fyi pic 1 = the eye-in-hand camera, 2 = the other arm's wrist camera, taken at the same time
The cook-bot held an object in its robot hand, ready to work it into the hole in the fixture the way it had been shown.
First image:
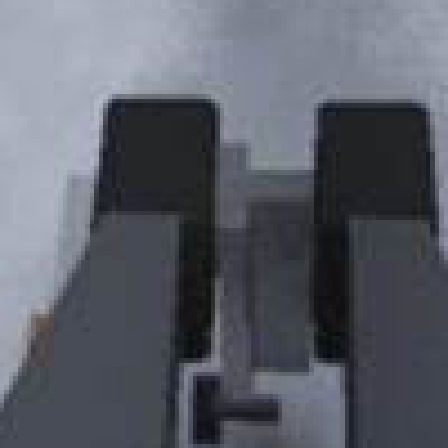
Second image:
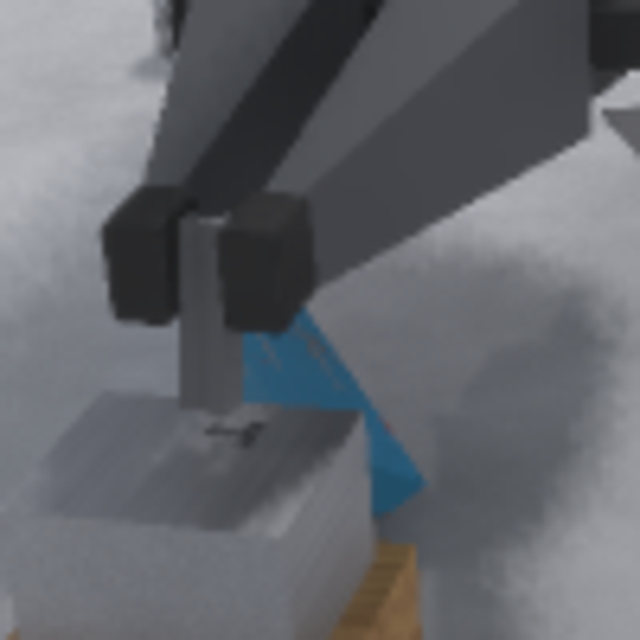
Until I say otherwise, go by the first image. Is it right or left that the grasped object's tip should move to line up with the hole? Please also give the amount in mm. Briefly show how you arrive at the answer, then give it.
Lower end at (267, 359), hole at (235, 409)
Gap along the axis ≈ 4.4 mm
Pushed straight in, it lands at (267, 393)
Its miss has a component of 31.3 px right
Scale that way ≈ 11.36 px/mm
Offset = 31.3 / 11.36 = 2.8 mm
=> Left, 2.8 mm
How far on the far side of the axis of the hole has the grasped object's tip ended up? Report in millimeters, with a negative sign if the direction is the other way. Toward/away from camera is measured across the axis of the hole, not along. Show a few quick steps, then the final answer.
The first image: lower end at (267, 359), hole at (235, 409)
The second image: lower end at (208, 409), hole at (233, 432)
Let g be the gap along the axis, d the offset away from the first image's camera, and s the offset to the right in the first image
s ≈ 2.8 mm
In the first image it looks 4.1 mm out along the axis: 0.65 g + 0.76 d - 0.01 s = 4.1
In the second image it looks 3.7 mm out along the axis: 0.9 g - 0.41 d + 0.17 s = 3.7
Solving: g = 4.4 mm, d = 1.7 mm
=> 1.7
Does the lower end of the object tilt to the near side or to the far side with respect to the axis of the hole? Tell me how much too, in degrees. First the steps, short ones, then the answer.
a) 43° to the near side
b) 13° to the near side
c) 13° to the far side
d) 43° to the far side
Lower end at (267, 359)
20 mm back along its center line: (265, 236)
If it were straight, that would be at (271, 190)
The difference has a component of 41.5 px to the near side
At about 8.93 px/mm, that's 41.5 / 8.93 = 4.6 mm
Its rear end leans asin(4.6 / 20) = 13° that way, so its lower end points to the far side
=> c
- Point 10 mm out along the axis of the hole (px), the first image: (236, 328)
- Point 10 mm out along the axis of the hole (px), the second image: (226, 370)
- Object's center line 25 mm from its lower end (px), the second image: (209, 236)
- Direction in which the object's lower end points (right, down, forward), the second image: [-0.04, 0.94, 0.33]
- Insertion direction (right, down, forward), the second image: [0.05, 0.85, 0.53]
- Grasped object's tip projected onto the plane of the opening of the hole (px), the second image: (211, 436)
